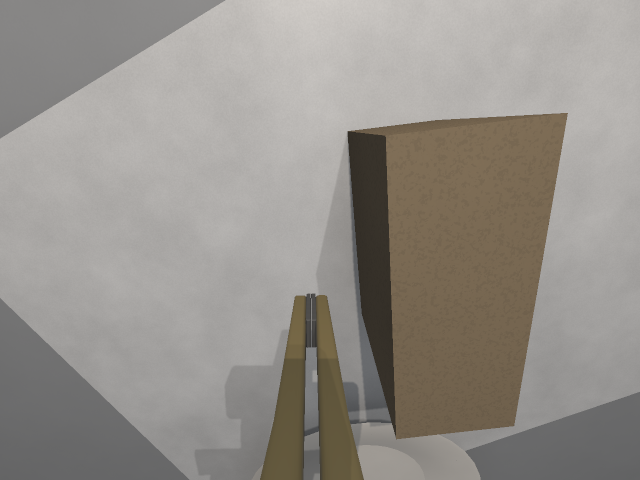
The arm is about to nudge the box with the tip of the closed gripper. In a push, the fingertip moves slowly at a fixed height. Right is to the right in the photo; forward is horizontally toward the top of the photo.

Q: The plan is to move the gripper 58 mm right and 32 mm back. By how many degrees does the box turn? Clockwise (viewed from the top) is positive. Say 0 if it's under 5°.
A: -26

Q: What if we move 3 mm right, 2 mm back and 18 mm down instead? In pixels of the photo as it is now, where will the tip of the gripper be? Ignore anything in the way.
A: (316, 287)

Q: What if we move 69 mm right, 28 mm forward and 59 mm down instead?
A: (431, 203)

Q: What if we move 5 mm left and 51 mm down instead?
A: (301, 255)

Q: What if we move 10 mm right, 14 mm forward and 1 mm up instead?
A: (335, 274)

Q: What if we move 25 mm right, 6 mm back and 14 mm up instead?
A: (378, 340)

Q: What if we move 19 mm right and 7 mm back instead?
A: (356, 320)

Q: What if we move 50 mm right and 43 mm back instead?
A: (419, 383)
